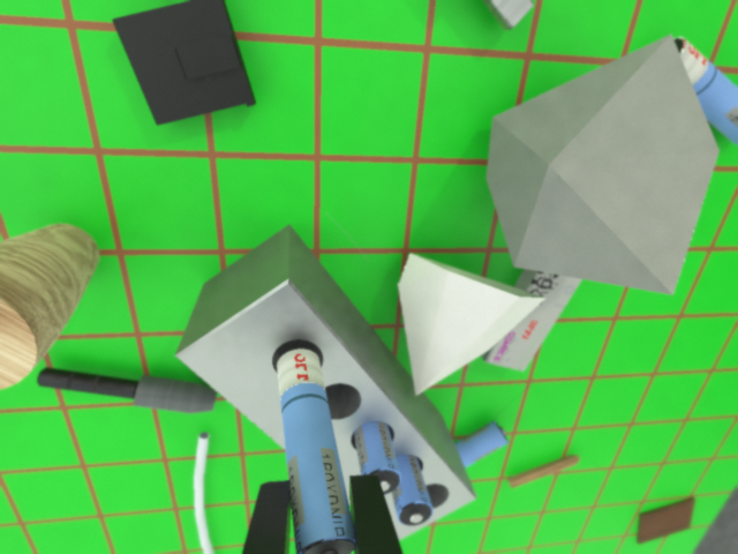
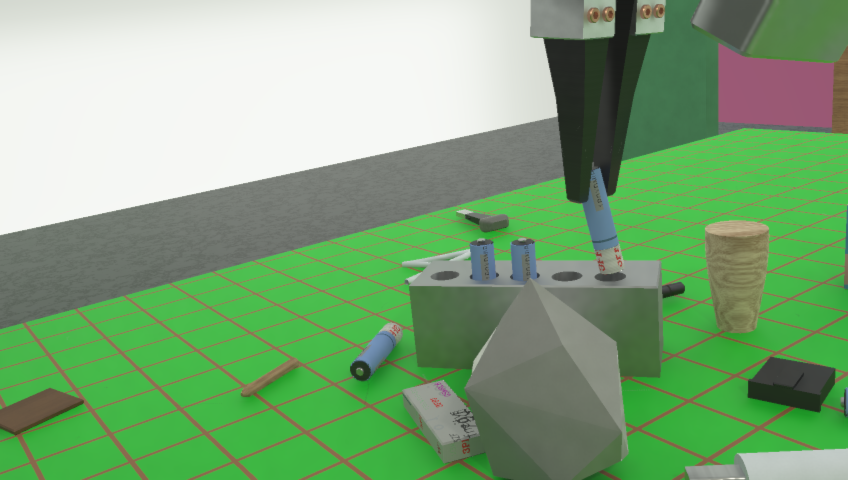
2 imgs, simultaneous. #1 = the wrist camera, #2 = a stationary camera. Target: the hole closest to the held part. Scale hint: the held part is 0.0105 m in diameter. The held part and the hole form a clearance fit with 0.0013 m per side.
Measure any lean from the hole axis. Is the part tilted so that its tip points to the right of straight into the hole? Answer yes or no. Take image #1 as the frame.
no
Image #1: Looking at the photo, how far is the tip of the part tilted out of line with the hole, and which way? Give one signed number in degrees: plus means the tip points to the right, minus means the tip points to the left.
-5.6°
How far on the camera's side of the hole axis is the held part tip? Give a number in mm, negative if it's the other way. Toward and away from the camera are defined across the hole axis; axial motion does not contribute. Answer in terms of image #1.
+1.5
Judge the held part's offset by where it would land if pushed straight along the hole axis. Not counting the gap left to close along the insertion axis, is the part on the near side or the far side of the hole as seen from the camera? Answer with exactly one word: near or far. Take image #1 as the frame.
near
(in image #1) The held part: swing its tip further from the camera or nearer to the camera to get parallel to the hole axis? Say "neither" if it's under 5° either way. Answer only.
further
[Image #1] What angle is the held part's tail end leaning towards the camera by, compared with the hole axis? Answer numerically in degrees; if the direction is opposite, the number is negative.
-10.2
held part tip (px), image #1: (298, 363)
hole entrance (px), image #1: (297, 360)
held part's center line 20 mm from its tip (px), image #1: (308, 432)
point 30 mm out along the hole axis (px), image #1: (299, 454)
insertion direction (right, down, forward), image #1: [-0.15, -0.45, 0.88]
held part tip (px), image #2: (612, 270)
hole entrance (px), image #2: (610, 276)
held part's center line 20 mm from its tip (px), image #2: (601, 225)
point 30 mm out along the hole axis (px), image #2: (607, 207)
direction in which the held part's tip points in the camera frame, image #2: [0.28, 0.94, 0.17]
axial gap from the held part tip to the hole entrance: 3.0 mm
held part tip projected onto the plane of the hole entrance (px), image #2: (612, 277)
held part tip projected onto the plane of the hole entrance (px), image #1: (297, 355)
